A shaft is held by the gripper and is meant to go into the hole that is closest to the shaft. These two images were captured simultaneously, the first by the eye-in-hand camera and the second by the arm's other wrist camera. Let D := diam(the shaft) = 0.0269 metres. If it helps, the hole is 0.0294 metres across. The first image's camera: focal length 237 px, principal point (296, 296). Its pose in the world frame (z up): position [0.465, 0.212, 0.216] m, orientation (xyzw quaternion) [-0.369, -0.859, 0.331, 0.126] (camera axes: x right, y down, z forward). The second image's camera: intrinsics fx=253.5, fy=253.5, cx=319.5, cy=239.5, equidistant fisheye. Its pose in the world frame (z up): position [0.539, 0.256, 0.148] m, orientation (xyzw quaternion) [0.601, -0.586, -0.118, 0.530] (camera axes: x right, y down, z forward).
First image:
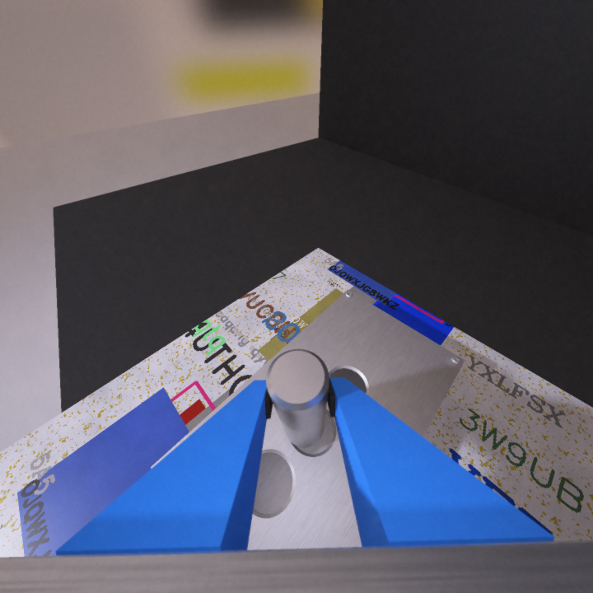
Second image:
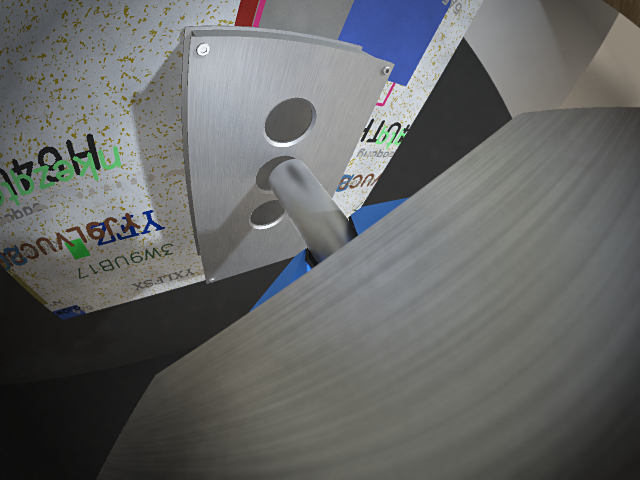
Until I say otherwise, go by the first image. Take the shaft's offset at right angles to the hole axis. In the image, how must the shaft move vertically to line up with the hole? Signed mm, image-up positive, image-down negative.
-1 mm

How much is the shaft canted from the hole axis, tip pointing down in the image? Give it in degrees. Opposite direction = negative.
0

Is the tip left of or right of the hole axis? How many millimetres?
Left, 5 mm
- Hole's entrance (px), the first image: (312, 428)
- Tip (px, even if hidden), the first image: (304, 424)
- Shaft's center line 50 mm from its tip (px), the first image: (300, 400)
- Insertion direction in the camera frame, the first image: [0.03, 0.66, 0.75]
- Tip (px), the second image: (286, 174)
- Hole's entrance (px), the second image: (277, 175)
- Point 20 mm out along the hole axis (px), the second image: (290, 196)
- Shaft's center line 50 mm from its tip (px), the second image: (326, 230)
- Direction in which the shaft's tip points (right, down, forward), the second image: [-0.51, -0.76, 0.41]
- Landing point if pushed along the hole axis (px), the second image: (284, 171)
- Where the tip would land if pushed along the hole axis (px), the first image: (304, 425)
